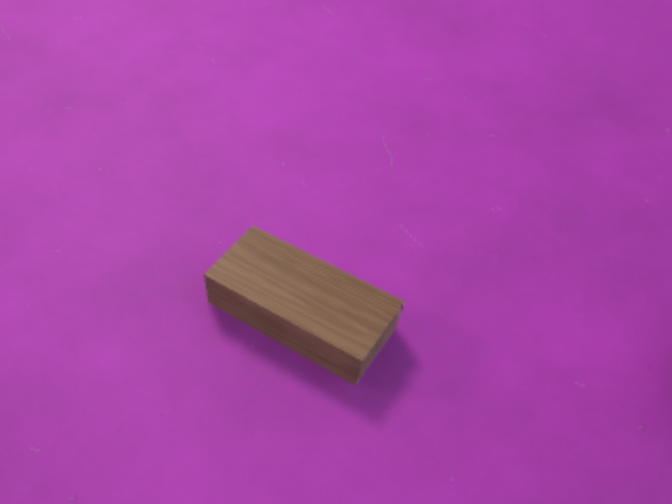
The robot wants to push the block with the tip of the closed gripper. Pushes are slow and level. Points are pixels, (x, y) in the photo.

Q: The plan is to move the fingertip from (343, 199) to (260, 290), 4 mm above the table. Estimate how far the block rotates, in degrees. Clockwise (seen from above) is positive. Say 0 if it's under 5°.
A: -43
